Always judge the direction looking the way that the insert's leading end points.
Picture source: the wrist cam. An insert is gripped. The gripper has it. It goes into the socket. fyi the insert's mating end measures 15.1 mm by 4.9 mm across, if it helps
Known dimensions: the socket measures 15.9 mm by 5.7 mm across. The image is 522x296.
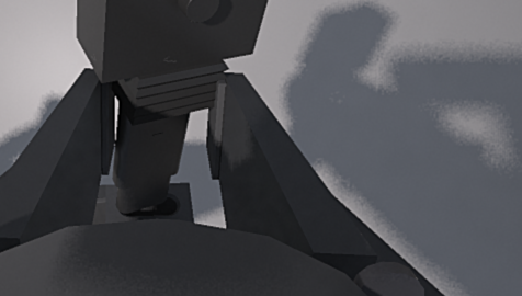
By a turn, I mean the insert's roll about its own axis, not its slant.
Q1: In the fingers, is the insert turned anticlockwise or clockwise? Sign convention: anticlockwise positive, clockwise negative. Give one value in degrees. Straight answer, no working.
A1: 26
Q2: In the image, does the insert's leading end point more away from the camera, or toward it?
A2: away
